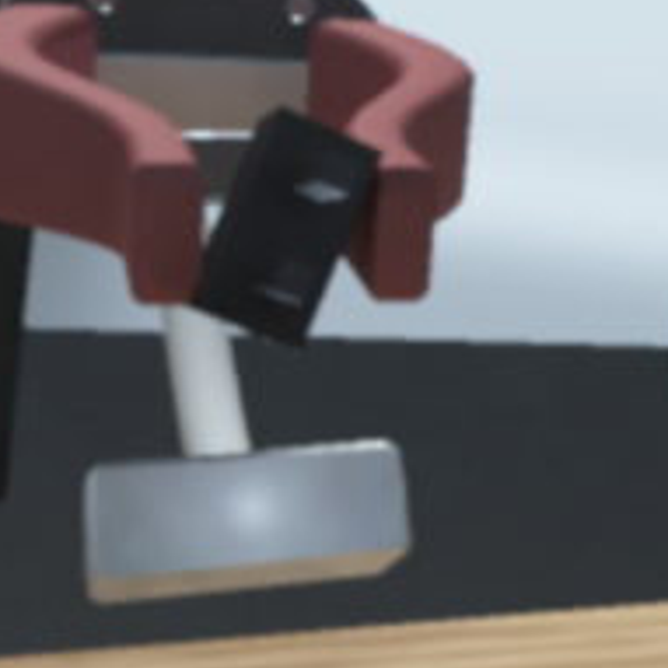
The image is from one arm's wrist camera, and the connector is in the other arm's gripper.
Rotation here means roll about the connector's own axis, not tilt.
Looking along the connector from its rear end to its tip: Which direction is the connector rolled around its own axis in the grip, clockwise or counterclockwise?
Counterclockwise
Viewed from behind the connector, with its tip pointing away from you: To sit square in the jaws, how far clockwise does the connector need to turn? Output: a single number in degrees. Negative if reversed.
22.8
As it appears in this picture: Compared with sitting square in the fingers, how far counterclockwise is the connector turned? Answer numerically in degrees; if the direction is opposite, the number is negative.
-22.8
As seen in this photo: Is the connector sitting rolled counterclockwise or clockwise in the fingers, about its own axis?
Clockwise
